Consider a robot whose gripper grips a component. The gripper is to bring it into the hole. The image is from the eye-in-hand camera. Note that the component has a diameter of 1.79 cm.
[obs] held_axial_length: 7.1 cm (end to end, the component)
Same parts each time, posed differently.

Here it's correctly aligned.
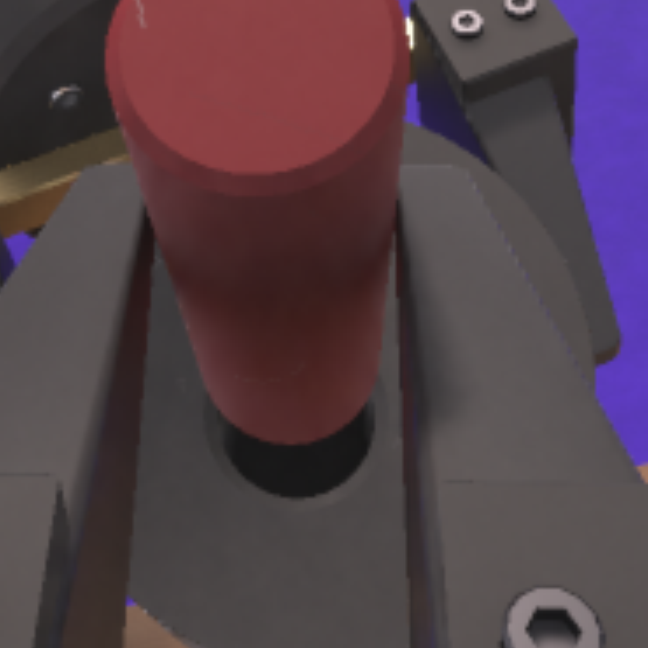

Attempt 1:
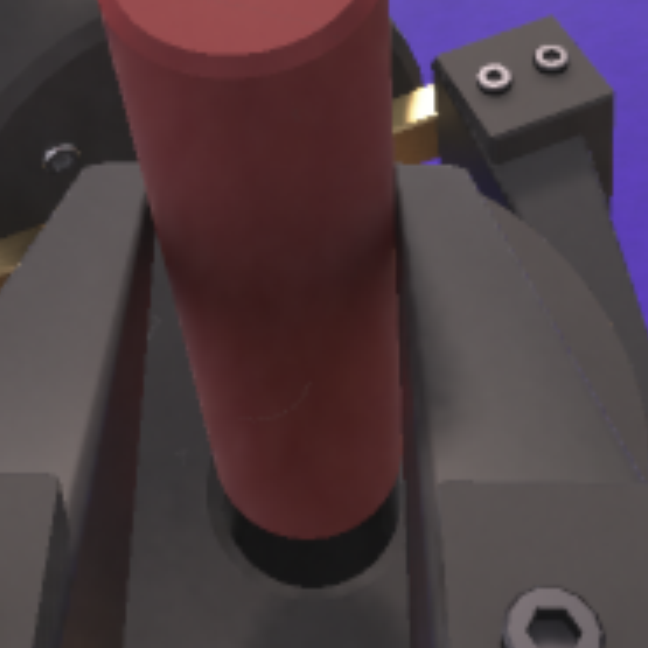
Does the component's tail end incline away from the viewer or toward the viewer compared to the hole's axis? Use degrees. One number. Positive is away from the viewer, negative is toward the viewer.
5
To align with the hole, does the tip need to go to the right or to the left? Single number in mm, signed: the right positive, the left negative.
0.0
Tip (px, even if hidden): [308, 447]
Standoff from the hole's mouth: 12.0 mm

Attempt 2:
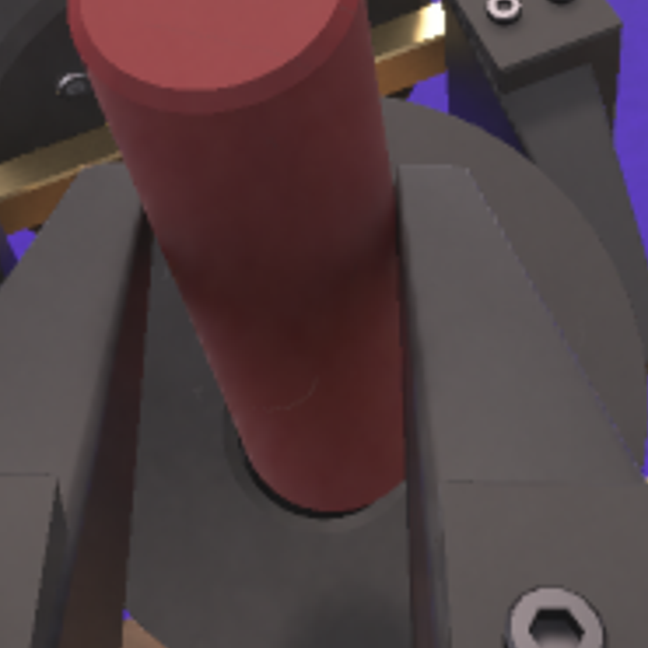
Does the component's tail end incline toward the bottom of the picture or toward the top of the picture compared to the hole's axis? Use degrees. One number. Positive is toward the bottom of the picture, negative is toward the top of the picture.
-9
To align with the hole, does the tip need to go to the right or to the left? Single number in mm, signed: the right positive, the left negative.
-1.2
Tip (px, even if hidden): [334, 419]
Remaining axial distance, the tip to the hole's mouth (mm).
Unclear when looking along the axis: about 5 to 23 mm. A side view would settle it.

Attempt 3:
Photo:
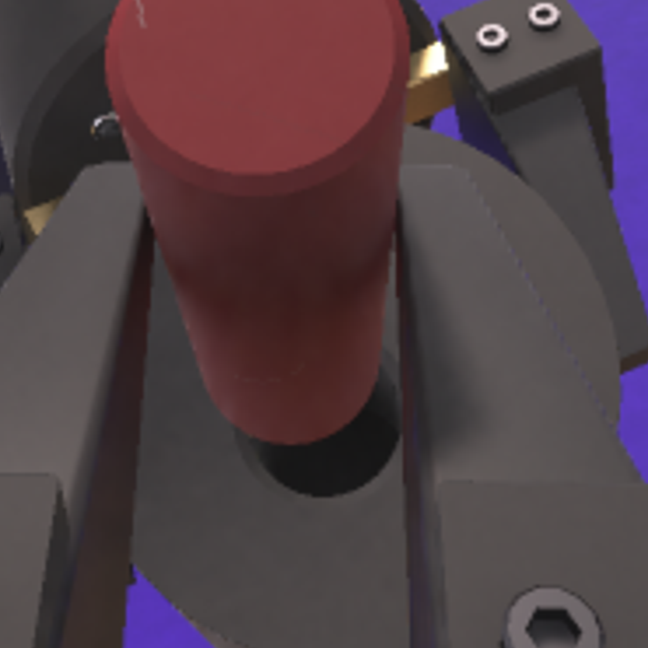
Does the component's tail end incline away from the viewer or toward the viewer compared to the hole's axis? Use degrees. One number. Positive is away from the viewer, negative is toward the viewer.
-6
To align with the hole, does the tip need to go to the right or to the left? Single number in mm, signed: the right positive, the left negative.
1.1
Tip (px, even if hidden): [289, 352]
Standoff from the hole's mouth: 30.4 mm

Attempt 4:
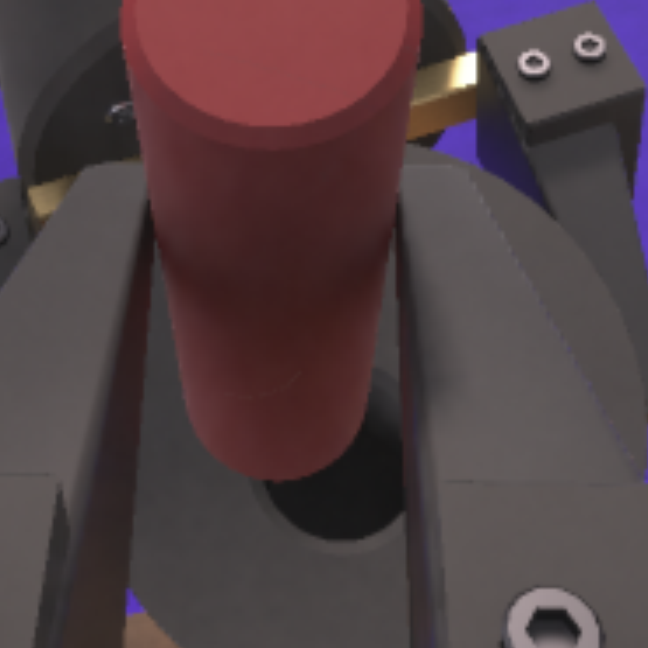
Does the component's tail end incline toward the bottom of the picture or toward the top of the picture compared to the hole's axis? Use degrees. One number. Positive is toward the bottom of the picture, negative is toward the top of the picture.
-5
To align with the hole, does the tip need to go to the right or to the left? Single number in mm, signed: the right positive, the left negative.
6.3
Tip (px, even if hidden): [275, 389]
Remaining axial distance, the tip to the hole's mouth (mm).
Unclear when looking along the axis: about 17 to 36 mm. A side view would settle it.

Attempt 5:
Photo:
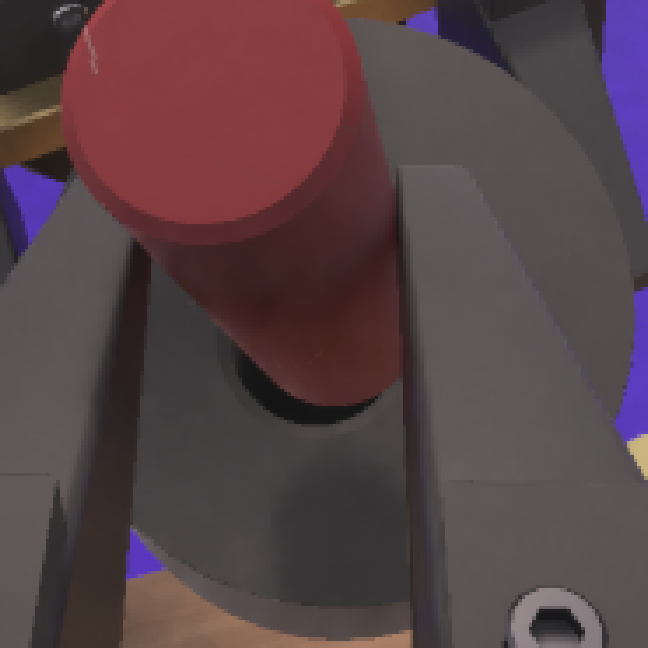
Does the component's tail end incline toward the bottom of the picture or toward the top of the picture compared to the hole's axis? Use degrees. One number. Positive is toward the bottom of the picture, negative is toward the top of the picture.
5
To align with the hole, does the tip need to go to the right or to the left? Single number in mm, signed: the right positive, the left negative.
-2.2
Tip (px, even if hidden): [334, 314]
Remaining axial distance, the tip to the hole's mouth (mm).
Unclear when looking along the axis: about 2 to 20 mm. A side view would settle it.

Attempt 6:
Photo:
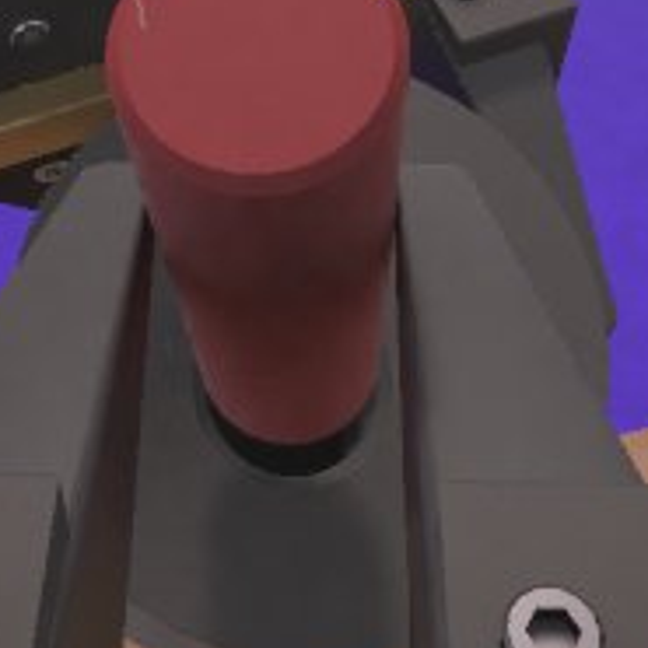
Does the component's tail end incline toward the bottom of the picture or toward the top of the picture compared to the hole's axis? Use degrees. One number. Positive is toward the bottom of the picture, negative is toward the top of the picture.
0
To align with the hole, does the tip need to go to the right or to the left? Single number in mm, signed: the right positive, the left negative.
1.7
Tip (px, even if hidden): [289, 352]
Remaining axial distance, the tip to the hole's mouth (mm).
Unclear when looking along the axis: about 1 to 18 mm. A side view would settle it.

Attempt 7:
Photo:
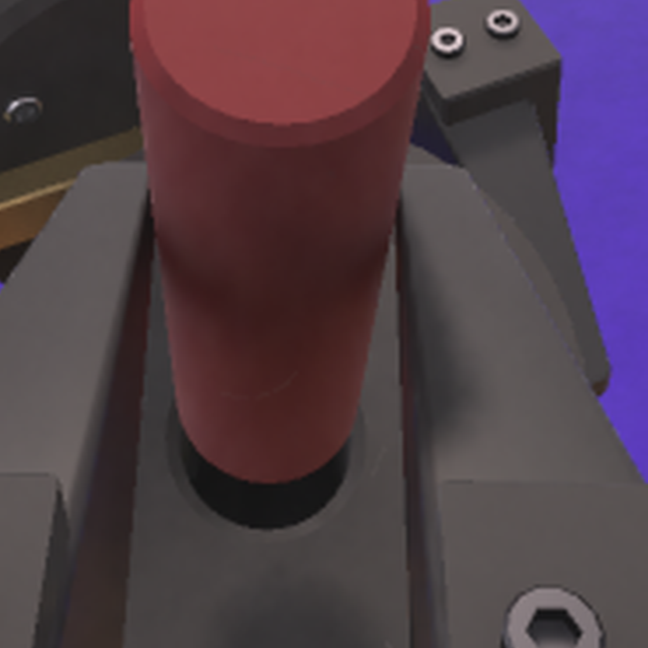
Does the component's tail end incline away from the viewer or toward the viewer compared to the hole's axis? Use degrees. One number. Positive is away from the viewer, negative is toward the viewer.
0
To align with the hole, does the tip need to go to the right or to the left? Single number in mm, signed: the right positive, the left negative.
0.0
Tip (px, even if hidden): [267, 391]
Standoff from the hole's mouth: 14.7 mm
